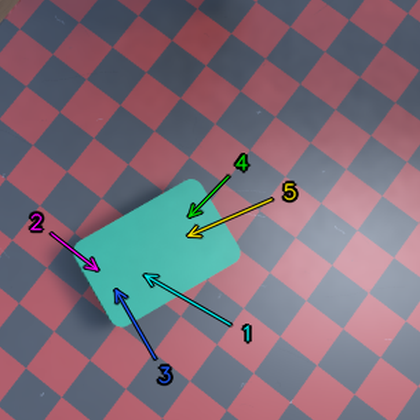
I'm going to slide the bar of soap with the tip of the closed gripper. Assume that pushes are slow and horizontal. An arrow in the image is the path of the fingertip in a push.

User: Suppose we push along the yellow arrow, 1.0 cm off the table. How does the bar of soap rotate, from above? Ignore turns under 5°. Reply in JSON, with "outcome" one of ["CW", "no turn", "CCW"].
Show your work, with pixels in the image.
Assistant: The push goes from [272, 199] to [188, 235].
In the image, it goes mostly left.
The center of mass is at [154, 252].
The push's line passes through the center of mass.
Pushing left, through the center of mass, slides it with almost no turn.
Answer: {"outcome": "no turn"}
